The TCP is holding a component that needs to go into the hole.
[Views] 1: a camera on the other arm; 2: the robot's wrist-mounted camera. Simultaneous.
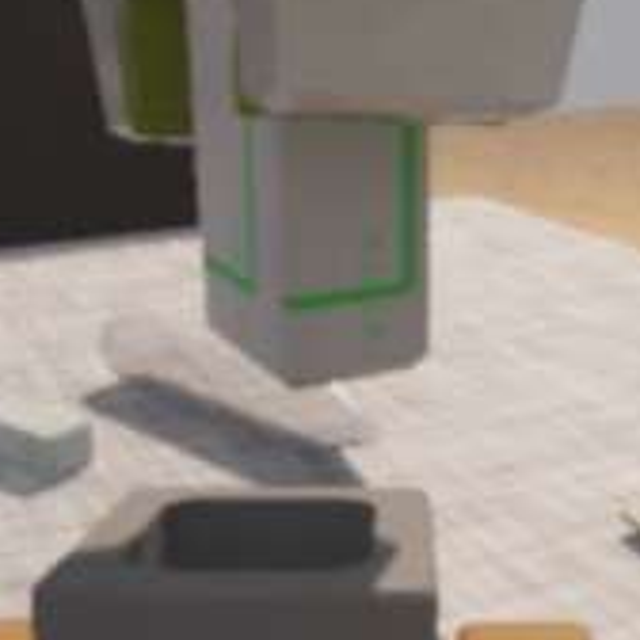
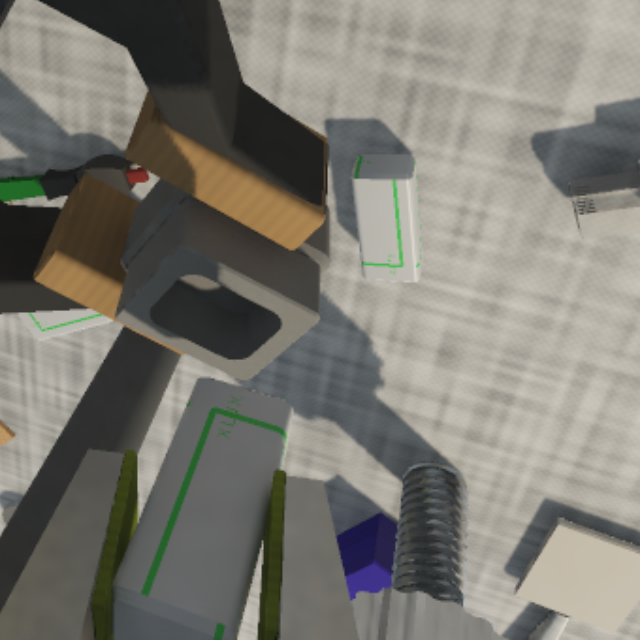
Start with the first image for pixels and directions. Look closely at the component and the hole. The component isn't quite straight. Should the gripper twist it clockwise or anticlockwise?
clockwise
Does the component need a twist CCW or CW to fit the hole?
It needs a 29.2° twist CW.
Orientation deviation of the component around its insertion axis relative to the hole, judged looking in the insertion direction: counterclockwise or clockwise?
counterclockwise
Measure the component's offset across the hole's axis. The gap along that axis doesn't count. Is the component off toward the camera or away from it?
away
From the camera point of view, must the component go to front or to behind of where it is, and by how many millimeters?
To front, 8 mm
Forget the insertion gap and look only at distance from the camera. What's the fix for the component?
Move it toward the camera.
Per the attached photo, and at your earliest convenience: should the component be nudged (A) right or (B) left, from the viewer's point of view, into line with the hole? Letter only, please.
B
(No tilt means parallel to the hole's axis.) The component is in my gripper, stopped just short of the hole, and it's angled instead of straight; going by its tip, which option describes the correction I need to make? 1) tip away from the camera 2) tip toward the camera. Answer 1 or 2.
2
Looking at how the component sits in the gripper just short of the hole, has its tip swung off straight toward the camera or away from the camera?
Its tip has swung 12.5° away from the camera.
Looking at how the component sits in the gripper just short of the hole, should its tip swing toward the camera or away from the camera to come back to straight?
Its tip should swing 12.5° toward the camera.
